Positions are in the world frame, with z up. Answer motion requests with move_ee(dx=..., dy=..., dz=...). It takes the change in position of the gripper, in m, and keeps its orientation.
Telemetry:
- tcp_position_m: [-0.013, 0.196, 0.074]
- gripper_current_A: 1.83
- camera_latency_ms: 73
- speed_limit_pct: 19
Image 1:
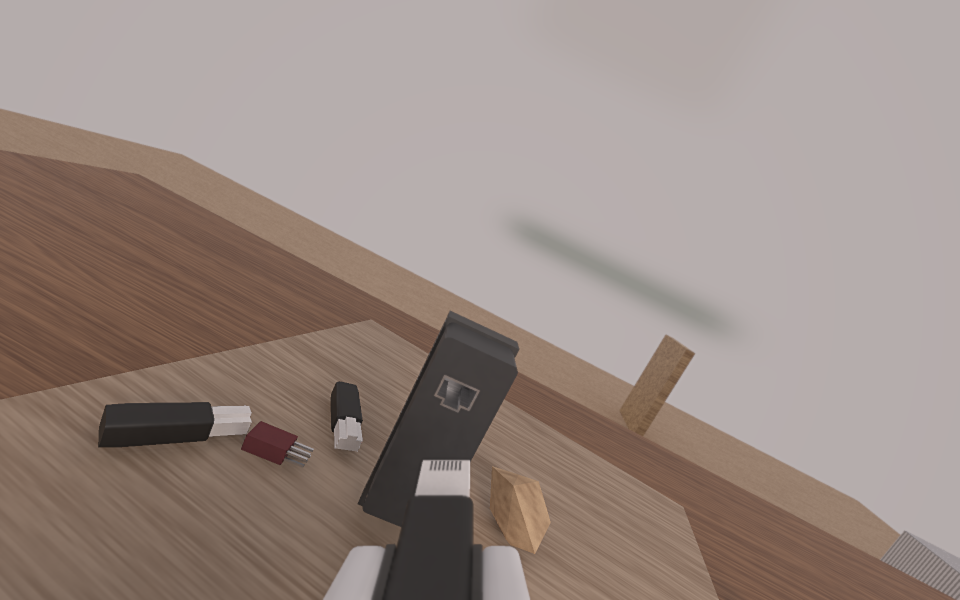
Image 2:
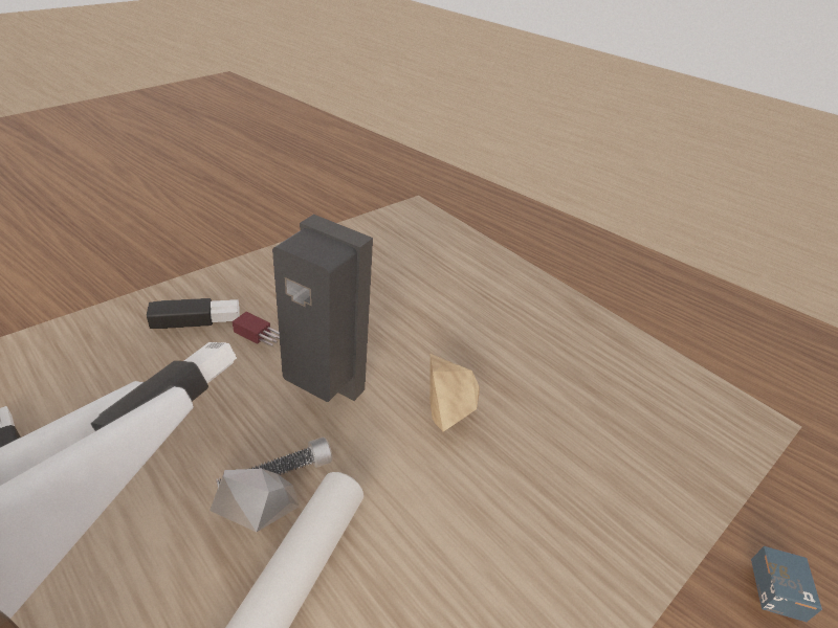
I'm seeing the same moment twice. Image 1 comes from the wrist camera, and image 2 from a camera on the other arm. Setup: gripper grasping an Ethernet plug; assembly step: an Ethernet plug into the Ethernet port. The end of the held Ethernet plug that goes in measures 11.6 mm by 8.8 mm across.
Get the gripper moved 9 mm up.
move_ee(dx=0.000, dy=0.000, dz=0.009)
